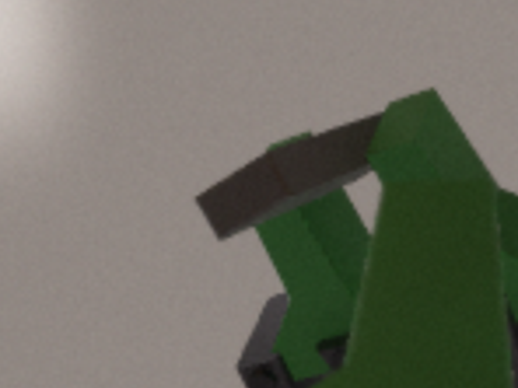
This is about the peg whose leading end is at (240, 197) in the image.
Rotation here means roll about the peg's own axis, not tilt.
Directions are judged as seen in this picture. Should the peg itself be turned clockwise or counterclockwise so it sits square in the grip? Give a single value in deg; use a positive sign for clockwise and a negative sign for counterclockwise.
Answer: 12
